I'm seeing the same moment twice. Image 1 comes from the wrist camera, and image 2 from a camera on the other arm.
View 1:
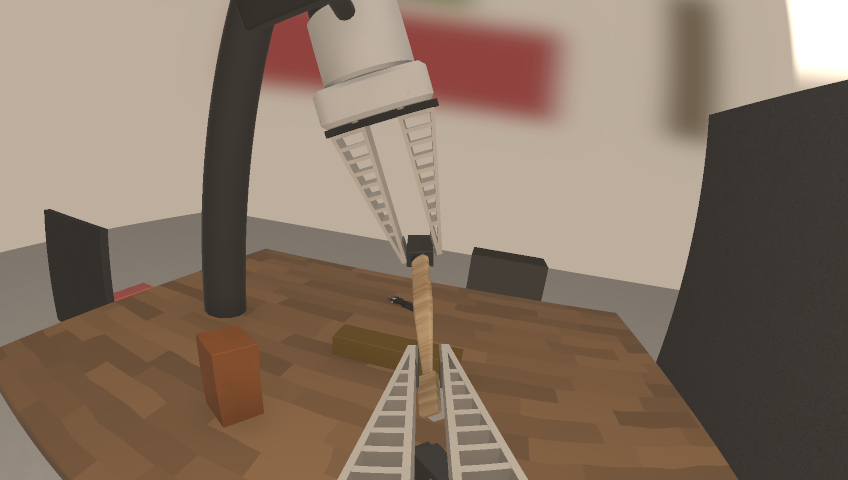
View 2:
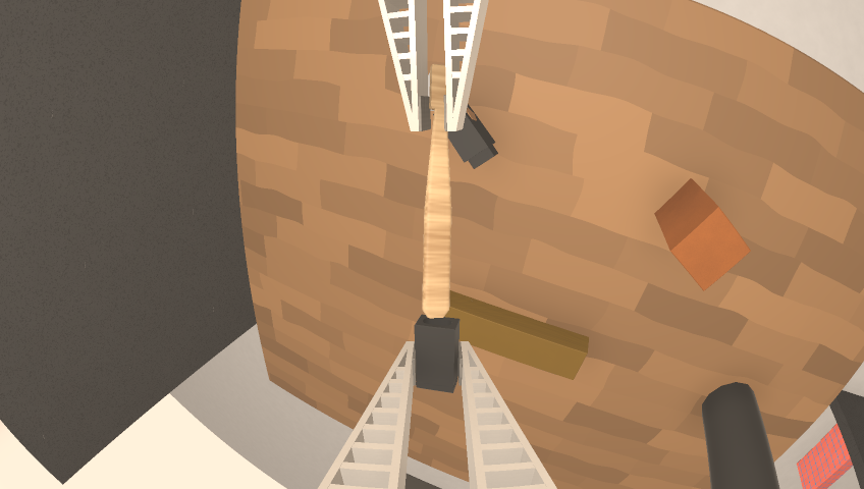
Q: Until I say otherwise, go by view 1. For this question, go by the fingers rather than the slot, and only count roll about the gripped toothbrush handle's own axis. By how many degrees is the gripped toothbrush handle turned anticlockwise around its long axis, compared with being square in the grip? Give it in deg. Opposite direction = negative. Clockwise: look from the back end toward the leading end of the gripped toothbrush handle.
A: +30
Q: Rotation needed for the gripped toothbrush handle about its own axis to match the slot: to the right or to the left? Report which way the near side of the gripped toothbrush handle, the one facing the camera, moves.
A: right
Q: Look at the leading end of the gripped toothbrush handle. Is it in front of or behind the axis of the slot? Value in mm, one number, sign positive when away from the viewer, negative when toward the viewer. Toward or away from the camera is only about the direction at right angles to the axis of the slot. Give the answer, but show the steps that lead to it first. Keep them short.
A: View 1: leading end at [419, 257], slot at [419, 259]
View 2: leading end at [435, 317], slot at [437, 321]
Let g be the gap along the axis, d the offset away from view 1's camera, and s the offset to the right in view 1
s ≈ -0.1 mm
In view 1 it looks -1.3 mm out along the axis: 0.38 g + 0.92 d = -1.3
In view 2 it looks 2.2 mm out along the axis: 0.88 g + 0.45 d + 0.14 s = 2.2
Solving: g = 4.1 mm, d = -3.1 mm
=> -3.1
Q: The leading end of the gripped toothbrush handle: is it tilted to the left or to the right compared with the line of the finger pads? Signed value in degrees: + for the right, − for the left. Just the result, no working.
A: -2
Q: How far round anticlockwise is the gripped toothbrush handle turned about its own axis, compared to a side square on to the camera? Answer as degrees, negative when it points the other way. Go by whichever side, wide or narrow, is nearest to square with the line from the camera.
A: +29
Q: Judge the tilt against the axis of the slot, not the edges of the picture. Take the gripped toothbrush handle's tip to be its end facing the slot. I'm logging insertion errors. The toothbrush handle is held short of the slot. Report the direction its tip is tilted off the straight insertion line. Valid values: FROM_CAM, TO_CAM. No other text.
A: TO_CAM
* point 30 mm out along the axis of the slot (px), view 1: [419, 275]
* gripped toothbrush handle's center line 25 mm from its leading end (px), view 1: [421, 279]
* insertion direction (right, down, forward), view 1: [-0.01, -0.34, 0.94]
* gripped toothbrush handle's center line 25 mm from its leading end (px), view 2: [436, 267]
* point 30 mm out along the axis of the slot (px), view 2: [437, 266]
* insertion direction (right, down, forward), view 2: [0.00, 0.96, 0.29]
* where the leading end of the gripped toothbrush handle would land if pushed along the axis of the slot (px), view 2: [435, 324]
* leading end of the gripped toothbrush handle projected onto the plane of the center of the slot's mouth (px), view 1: [419, 255]
